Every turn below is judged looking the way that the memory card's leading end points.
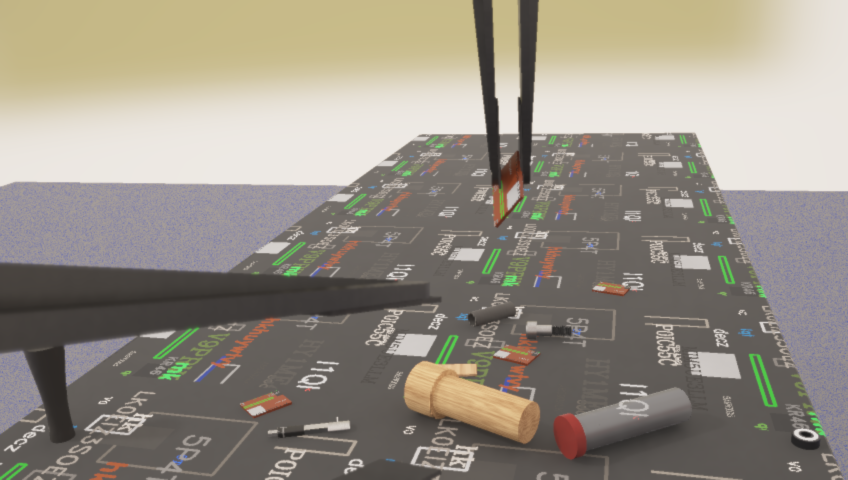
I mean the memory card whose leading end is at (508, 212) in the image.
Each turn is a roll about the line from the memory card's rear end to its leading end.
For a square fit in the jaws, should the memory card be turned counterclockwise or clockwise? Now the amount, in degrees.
Clockwise, 32 degrees
